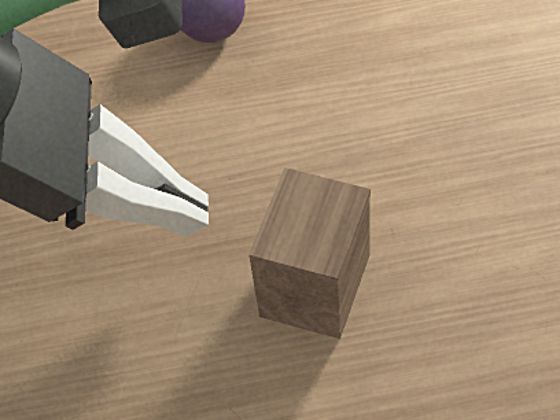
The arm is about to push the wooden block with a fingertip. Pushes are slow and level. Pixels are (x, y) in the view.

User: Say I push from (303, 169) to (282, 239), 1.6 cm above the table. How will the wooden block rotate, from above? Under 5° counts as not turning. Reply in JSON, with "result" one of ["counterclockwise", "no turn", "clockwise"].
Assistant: {"result": "counterclockwise"}
